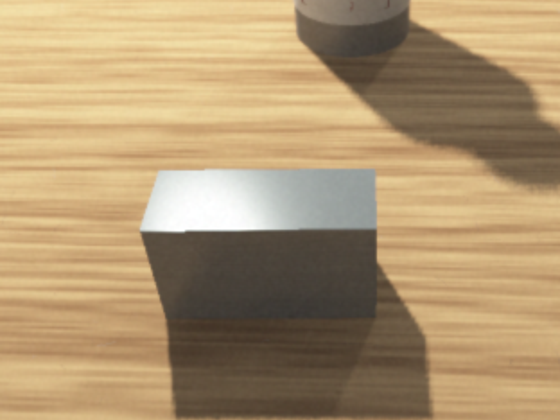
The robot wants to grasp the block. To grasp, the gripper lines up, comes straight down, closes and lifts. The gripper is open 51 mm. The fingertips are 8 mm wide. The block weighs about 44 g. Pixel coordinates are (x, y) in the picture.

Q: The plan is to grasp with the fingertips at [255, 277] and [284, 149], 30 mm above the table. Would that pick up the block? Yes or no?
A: Yes
